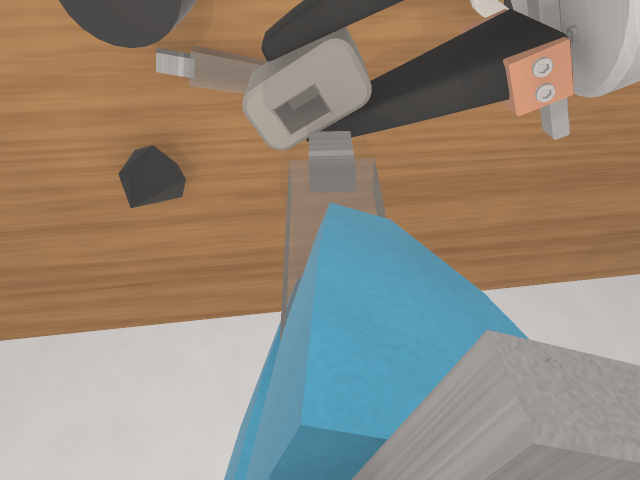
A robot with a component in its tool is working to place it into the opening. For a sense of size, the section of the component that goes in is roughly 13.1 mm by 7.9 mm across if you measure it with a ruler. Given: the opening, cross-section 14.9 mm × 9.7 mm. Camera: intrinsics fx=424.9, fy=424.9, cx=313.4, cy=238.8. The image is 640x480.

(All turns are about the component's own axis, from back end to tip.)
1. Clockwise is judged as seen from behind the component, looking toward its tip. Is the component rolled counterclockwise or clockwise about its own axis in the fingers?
counterclockwise
